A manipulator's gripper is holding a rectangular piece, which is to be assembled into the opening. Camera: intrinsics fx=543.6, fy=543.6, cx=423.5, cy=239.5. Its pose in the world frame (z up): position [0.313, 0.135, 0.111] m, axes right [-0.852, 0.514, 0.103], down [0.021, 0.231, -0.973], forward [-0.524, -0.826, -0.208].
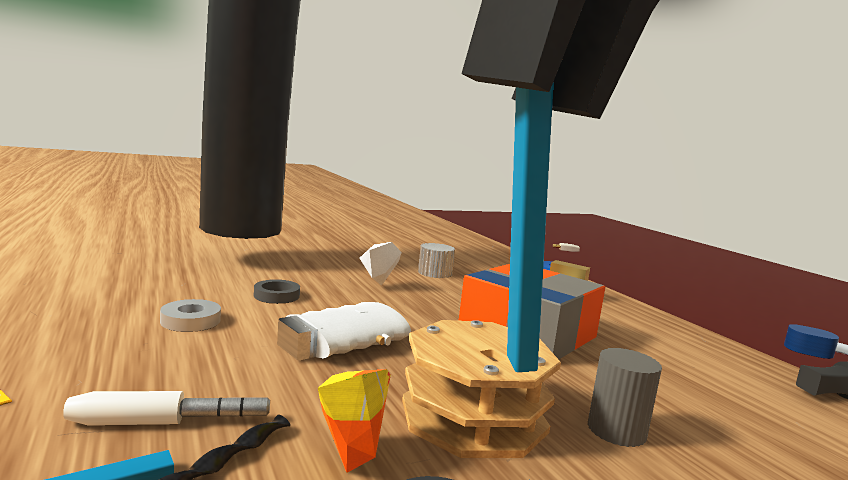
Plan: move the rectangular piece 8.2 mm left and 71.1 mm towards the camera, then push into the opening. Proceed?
Not yet. That move goes the wrong way. Tilt the rectangular piece's top 5 degrees right and 8 degrees away from the camera, pivoting on its tip. Twist it 24 degrees counterclockwise, as seen from its top. Move the rectangular piece 8.2 mm left and 71.1 mm away from the camera. Then slide it straight in.

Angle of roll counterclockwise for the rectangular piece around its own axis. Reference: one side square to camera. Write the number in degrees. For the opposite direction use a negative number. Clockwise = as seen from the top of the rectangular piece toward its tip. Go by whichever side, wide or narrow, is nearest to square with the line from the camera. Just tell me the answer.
17

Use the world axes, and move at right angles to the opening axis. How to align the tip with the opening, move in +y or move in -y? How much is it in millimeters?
-y, 57.8 mm

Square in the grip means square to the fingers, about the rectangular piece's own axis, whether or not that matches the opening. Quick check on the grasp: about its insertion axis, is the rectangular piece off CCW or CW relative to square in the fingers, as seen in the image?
CW

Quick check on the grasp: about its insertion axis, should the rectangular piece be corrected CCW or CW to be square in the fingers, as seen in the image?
CCW

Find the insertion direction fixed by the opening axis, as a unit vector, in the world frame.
[0.00, 0.00, -1.00]

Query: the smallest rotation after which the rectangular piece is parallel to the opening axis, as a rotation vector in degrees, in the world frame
[2, -9, 0]

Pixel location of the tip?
(521, 362)

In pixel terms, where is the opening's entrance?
(493, 355)

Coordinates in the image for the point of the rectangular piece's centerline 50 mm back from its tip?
(531, 144)

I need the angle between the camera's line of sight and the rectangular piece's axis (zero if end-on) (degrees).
59 degrees

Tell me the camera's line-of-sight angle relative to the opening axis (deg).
67 degrees

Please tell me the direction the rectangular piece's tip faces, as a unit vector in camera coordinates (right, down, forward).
[0.02, 0.95, 0.31]

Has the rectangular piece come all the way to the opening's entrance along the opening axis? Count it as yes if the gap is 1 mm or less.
no

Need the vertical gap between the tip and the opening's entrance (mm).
29.6 mm

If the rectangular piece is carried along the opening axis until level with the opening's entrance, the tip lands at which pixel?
(504, 475)
